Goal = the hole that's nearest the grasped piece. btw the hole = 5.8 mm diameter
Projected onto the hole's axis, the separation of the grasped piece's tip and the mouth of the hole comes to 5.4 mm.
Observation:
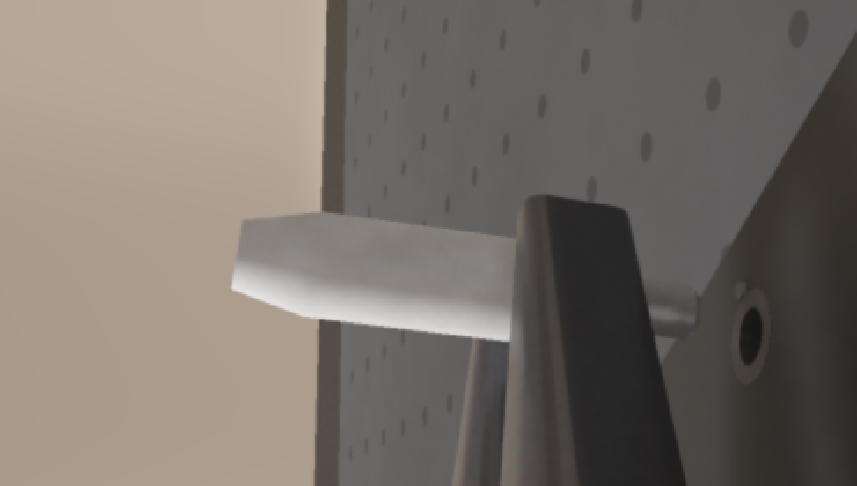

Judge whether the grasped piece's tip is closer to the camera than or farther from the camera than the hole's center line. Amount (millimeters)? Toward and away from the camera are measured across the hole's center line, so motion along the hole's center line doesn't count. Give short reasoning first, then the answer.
Tip at (694, 313), hole at (751, 336)
Gap along the axis ≈ 5.4 mm
Pushed straight in, it lands at (743, 320)
Its miss has a component of 8.9 px farther from the camera
Scale that way ≈ 3.93 px/mm
Offset = 8.9 / 3.93 = 2.3 mm
Answer: 2.3 mm farther
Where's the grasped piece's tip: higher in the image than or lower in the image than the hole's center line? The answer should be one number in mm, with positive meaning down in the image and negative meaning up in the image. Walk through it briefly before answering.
Tip at (694, 313), hole at (751, 336)
Gap along the axis ≈ 5.4 mm
Pushed straight in, it lands at (743, 320)
Its miss has a component of 14.4 px up in the image
Scale that way ≈ 10.03 px/mm
Offset = 14.4 / 10.03 = 1.4 mm
Answer: -1.4
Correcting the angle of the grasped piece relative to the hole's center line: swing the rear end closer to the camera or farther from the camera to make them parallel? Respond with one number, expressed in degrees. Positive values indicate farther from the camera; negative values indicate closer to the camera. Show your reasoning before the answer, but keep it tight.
If it were straight, the grasped piece would be seen about 69° from end-on
It's seen about 70° from end-on
Its rear end leans 70 - 69 = 1° farther from the camera, so its tip points closer to the camera
Answer: -1
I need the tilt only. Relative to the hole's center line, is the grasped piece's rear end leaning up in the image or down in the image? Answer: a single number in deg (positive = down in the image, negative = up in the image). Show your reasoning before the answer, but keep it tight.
Tip at (694, 313)
30 mm back along its center line: (400, 275)
If it were straight, that would be at (402, 269)
The difference has a component of 6.1 px down in the image
At about 10.54 px/mm, that's 6.1 / 10.54 = 0.6 mm
Its rear end leans asin(0.6 / 30) = 1° that way, so its tip points up in the image
Answer: 1
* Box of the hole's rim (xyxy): [739, 306, 763, 365]
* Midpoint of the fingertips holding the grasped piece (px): (550, 248)
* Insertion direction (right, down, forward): [0.96, 0.18, 0.22]
